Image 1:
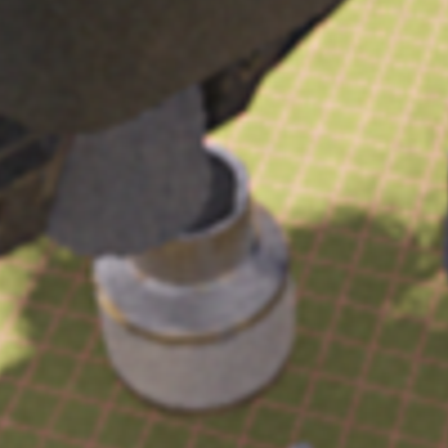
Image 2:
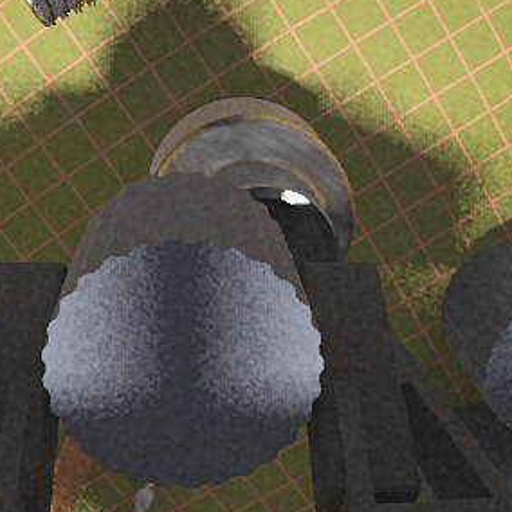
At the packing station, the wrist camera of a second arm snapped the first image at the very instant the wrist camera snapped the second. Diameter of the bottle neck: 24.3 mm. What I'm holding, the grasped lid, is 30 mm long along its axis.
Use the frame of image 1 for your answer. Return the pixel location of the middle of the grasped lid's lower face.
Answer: (120, 188)
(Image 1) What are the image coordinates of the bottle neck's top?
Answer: (183, 185)
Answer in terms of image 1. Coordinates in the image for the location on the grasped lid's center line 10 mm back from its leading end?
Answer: (112, 147)
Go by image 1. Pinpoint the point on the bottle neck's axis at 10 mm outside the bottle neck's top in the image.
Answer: (178, 146)
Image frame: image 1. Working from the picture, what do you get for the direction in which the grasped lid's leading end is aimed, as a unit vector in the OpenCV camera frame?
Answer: [0.05, 0.74, 0.67]
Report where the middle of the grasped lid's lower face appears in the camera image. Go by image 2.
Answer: (182, 276)
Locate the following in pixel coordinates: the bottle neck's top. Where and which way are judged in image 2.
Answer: (262, 260)
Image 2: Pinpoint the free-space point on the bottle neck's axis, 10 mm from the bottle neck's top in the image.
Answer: (269, 284)
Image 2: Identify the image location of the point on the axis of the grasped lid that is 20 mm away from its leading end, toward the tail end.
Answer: (182, 334)
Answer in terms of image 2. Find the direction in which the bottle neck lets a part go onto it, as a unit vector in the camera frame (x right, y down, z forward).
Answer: [-0.01, -0.38, 0.93]
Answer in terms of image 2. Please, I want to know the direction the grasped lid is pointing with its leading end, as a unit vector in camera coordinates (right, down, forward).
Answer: [0.00, -0.37, 0.93]
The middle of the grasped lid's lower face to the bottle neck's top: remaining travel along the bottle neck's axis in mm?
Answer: 7.7 mm
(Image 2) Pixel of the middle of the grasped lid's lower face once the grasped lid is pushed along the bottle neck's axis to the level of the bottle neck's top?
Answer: (182, 257)
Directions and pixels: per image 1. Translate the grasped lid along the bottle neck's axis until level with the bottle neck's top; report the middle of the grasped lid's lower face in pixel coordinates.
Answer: (125, 217)
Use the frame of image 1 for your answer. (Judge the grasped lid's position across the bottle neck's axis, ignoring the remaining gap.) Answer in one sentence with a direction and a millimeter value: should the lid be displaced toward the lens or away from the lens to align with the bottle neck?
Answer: It should be displaced 5.5 mm away from the lens.
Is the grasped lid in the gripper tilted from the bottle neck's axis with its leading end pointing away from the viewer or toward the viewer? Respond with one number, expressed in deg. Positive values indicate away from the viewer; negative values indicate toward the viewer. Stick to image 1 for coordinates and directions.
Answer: 0
